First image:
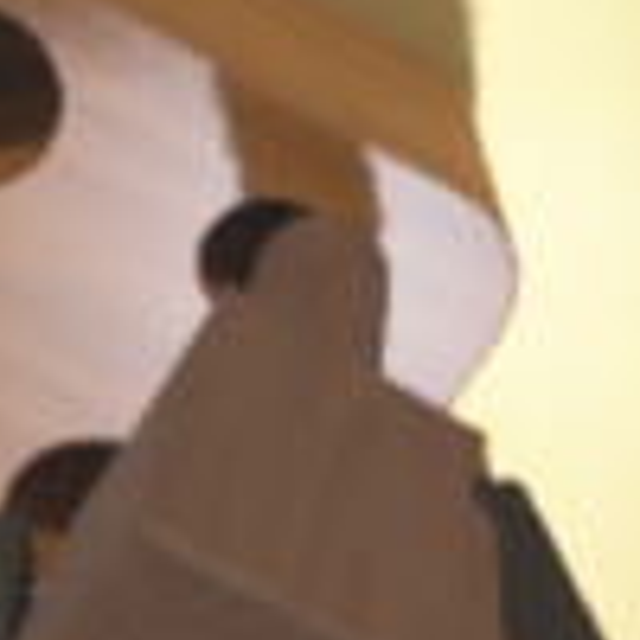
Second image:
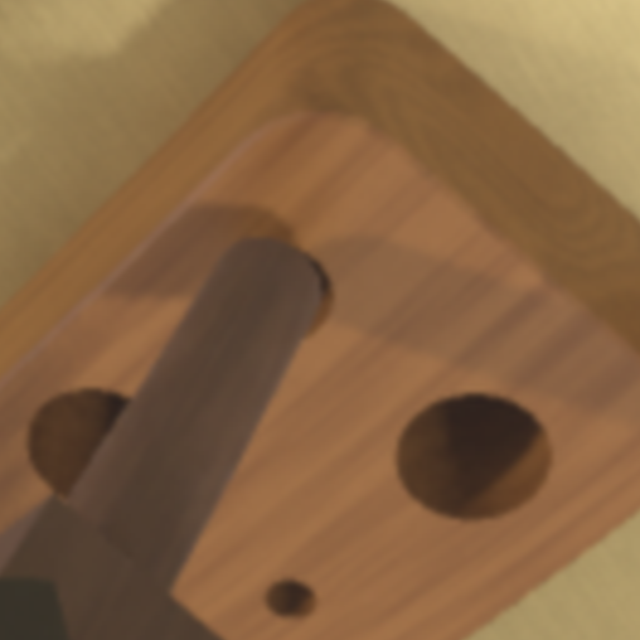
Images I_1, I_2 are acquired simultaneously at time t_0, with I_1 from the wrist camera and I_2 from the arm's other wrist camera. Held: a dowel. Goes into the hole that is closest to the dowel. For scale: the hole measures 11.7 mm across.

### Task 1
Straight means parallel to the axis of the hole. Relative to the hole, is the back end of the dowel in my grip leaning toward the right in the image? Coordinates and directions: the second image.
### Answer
No
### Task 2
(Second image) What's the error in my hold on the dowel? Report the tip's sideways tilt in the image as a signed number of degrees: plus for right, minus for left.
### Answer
8°
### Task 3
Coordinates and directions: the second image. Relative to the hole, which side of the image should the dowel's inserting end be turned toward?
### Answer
Left
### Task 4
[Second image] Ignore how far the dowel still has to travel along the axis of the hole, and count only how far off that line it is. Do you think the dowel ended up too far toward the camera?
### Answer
Yes
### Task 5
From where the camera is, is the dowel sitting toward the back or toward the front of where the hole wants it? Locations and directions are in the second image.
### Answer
front
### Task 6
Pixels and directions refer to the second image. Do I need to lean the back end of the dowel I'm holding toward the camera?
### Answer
Yes.
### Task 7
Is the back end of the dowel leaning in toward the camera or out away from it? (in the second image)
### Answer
away
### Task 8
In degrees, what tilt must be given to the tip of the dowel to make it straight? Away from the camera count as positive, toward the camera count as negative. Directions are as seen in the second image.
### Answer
+5°
